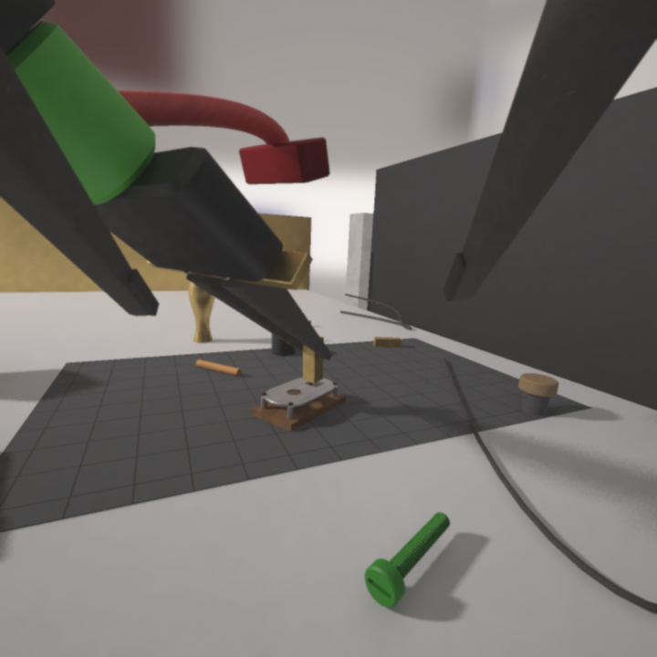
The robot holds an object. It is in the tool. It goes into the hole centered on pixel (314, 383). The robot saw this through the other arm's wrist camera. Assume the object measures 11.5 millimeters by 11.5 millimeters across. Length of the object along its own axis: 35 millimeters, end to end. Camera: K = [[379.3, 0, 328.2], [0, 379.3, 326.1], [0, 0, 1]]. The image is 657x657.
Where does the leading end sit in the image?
(312, 379)
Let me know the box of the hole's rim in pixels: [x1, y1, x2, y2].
[304, 379, 325, 387]
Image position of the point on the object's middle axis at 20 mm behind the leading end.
(313, 355)
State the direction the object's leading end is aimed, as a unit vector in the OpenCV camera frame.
[-0.02, 0.98, 0.22]
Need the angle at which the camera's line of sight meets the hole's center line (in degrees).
69 degrees
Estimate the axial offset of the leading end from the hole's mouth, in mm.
9.9 mm
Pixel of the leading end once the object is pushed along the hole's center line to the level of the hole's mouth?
(312, 391)
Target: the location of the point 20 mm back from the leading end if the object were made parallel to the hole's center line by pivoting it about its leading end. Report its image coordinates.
(313, 355)
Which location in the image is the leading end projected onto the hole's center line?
(315, 372)
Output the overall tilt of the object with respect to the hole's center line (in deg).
1 degree
